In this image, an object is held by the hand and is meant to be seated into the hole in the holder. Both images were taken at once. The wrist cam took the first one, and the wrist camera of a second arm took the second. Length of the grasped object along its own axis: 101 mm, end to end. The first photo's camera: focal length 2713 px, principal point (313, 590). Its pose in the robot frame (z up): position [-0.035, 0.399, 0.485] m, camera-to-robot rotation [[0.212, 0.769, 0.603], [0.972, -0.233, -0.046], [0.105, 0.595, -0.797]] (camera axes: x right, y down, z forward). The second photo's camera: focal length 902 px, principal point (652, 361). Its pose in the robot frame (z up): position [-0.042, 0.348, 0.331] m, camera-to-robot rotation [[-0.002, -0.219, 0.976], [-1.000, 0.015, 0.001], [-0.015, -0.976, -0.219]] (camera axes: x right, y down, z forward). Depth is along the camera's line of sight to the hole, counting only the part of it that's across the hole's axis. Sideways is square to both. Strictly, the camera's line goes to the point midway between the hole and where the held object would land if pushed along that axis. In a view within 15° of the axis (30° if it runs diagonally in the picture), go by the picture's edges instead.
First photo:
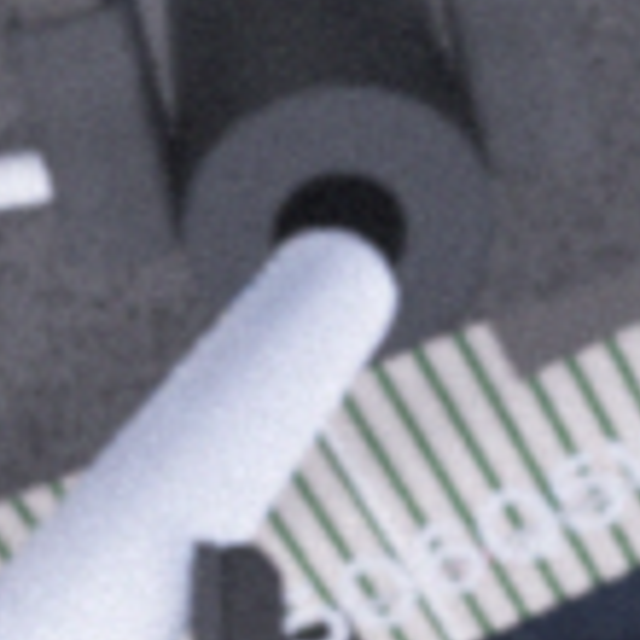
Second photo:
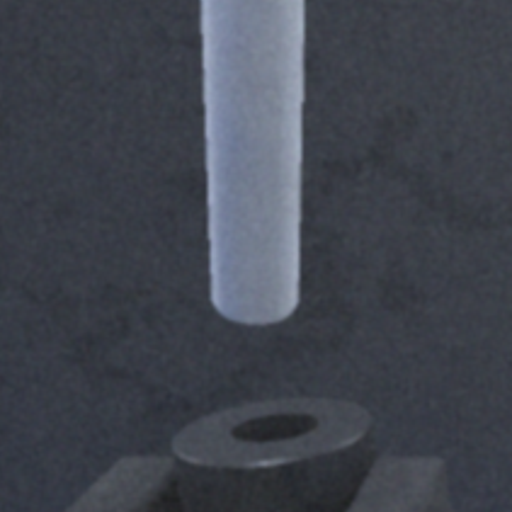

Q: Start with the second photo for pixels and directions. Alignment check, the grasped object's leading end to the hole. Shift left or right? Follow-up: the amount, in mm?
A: Right, 0.5 mm
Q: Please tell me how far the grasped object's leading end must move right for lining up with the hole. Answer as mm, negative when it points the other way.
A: 0.5
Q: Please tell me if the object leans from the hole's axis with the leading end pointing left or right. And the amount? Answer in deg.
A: Left, 6 degrees
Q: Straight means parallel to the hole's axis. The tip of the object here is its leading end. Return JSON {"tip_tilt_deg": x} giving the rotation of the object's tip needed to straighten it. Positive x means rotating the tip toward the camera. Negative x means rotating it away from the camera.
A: {"tip_tilt_deg": 19}
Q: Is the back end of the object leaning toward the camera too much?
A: Yes
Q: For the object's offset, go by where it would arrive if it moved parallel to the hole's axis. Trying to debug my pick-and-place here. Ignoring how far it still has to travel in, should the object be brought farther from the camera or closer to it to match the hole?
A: Farther
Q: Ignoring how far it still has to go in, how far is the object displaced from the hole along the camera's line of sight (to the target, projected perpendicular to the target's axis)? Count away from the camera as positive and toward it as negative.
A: -4.4 mm
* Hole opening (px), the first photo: (340, 234)
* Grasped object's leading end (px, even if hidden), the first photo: (330, 292)
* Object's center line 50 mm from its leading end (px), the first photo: (160, 516)
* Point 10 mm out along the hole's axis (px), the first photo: (351, 291)
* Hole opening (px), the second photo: (275, 427)
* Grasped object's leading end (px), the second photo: (255, 305)
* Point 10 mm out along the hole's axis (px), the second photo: (266, 355)
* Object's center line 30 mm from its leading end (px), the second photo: (254, 62)
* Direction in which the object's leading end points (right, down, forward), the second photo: [-0.22, 0.83, 0.51]
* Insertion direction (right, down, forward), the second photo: [0.00, 0.96, 0.29]
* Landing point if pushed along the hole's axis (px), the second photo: (273, 438)
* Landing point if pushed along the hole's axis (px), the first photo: (312, 191)
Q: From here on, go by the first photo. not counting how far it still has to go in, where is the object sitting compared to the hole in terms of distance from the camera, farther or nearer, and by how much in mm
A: nearer, 4.1 mm
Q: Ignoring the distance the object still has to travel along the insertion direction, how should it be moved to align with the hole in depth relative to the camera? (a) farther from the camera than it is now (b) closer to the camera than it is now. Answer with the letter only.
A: a
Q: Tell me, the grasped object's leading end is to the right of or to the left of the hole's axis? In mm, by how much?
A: Left, 1.5 mm
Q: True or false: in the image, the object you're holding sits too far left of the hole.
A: True
